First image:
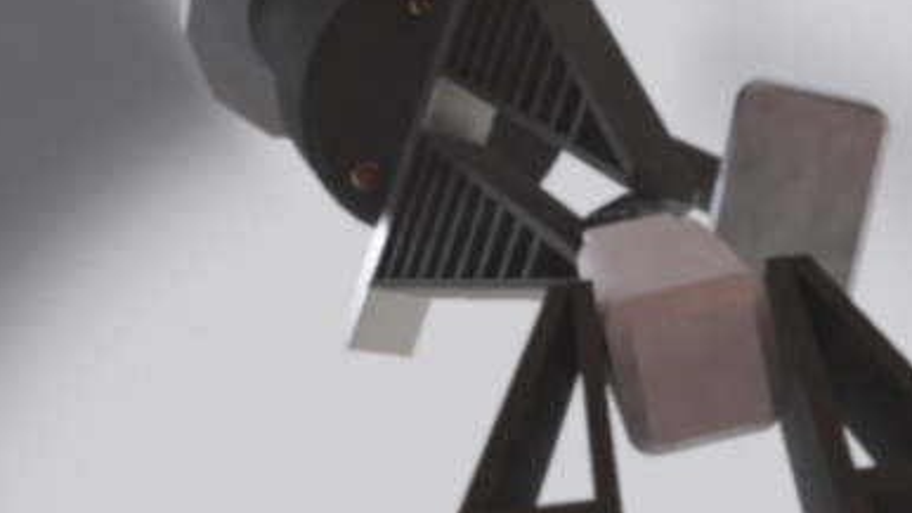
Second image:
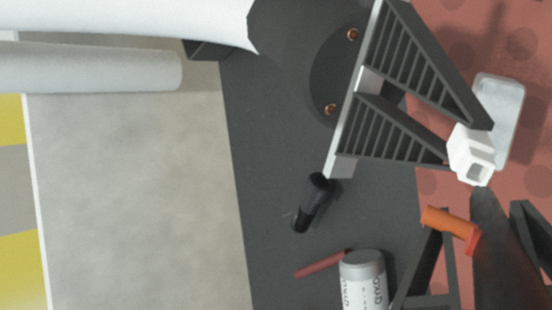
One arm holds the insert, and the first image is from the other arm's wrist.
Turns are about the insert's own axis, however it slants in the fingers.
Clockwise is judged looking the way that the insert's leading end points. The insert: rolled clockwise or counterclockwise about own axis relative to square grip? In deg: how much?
Clockwise, 28°
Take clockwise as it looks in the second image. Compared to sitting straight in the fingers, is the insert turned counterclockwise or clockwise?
Clockwise
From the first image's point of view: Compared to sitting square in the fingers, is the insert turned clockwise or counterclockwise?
Counterclockwise
